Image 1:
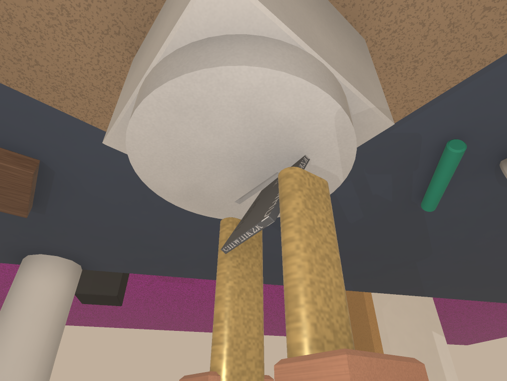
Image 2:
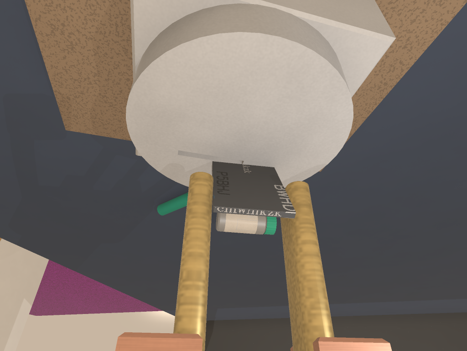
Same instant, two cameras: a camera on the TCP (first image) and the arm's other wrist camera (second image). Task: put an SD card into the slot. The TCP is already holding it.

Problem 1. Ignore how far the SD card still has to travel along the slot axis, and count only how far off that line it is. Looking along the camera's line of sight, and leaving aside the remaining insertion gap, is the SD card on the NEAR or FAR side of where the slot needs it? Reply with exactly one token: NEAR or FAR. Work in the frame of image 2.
FAR
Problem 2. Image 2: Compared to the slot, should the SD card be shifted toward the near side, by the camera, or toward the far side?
Toward the near side, 4 mm.
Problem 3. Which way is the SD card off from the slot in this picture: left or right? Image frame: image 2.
right
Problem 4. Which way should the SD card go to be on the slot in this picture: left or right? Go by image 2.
left
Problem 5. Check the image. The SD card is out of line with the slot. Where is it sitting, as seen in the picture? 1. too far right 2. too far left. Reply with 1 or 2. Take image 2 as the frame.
1
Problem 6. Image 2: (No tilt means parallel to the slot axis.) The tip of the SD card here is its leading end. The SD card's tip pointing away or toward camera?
away
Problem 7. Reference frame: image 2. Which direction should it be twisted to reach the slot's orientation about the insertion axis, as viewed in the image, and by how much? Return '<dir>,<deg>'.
clockwise,5
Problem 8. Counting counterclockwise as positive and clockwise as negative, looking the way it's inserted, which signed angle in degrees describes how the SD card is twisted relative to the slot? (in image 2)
5°
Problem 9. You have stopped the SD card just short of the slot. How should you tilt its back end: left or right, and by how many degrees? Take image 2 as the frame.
Left, 4°
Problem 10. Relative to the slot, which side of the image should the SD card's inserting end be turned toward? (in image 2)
Right
